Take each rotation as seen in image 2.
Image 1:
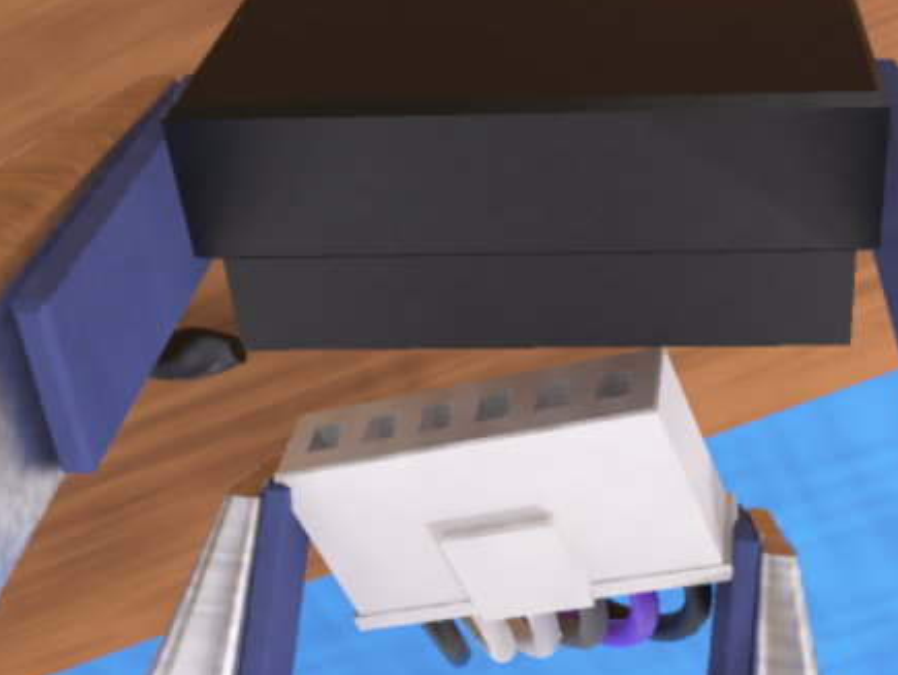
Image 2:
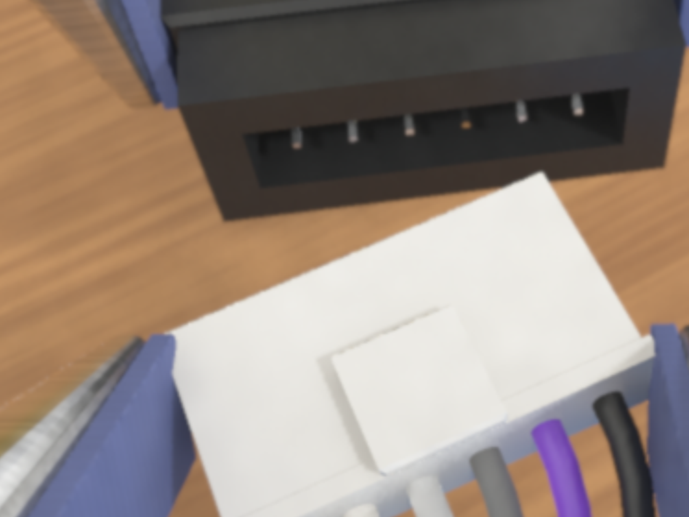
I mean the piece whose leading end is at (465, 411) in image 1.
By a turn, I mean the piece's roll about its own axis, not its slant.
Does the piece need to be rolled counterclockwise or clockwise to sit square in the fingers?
clockwise

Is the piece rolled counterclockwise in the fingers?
yes
